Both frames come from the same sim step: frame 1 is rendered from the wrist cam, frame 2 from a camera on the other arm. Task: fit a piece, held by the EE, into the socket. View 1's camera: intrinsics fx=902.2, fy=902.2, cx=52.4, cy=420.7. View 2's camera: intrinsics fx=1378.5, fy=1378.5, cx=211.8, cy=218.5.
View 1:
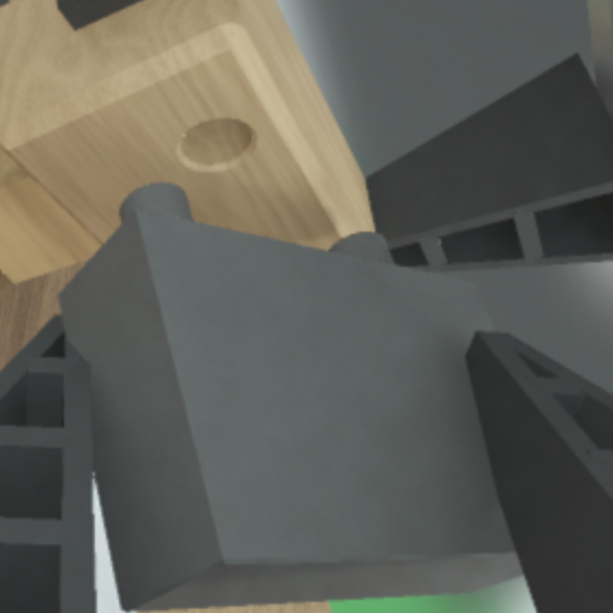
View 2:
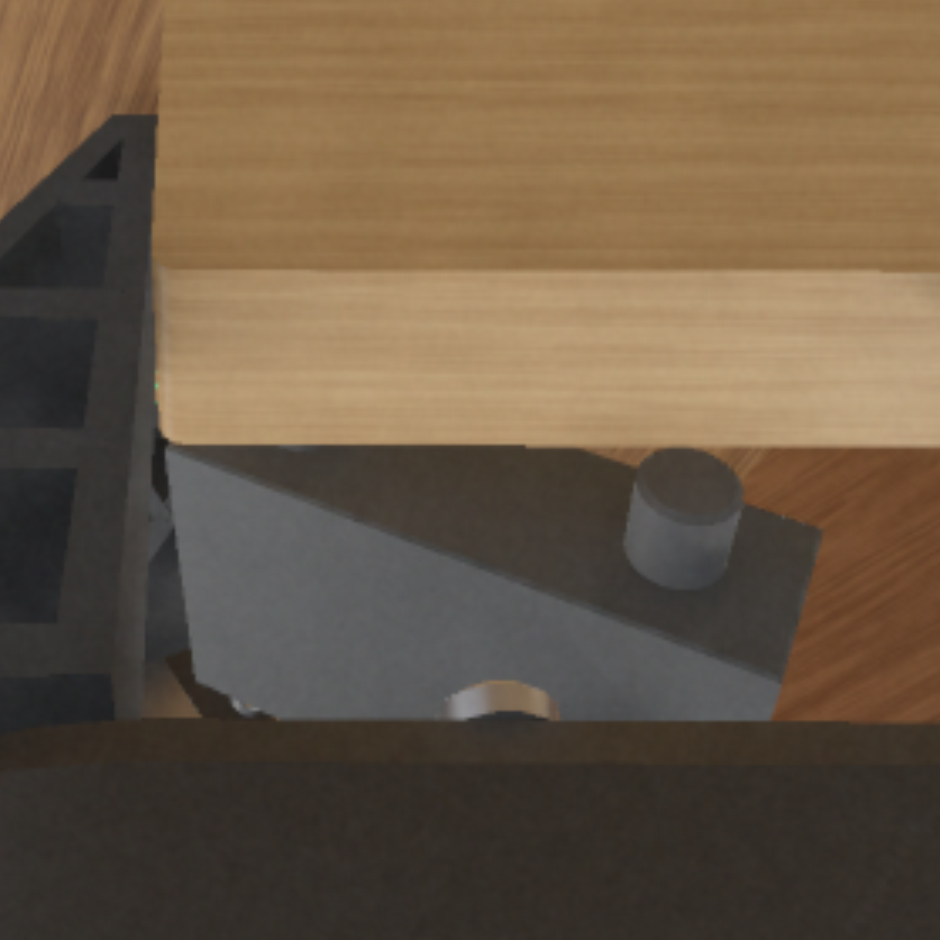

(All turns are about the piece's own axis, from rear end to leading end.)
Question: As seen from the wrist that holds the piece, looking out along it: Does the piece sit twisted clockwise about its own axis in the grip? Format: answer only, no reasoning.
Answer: Yes
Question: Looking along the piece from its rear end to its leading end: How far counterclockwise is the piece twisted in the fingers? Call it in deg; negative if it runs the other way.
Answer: -28
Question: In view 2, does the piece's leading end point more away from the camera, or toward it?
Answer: Toward
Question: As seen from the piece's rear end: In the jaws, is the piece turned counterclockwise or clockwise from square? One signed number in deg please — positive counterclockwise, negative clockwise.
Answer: -28
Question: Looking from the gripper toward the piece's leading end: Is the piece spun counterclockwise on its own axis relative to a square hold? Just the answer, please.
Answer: No
